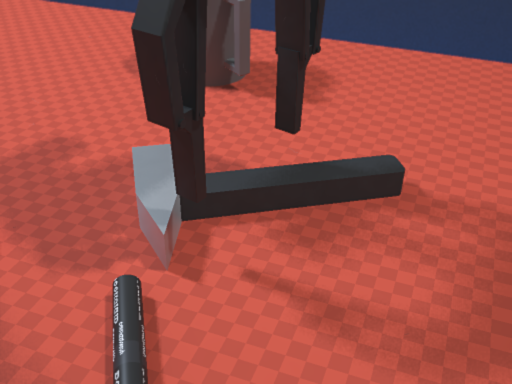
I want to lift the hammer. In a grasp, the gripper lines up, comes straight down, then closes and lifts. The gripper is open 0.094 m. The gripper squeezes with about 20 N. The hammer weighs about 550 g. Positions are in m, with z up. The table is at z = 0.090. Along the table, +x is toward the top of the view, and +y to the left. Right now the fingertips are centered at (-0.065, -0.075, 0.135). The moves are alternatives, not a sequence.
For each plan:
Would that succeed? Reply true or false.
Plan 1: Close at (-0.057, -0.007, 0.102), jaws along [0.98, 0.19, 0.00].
false
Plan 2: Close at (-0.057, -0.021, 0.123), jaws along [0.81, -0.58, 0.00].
false
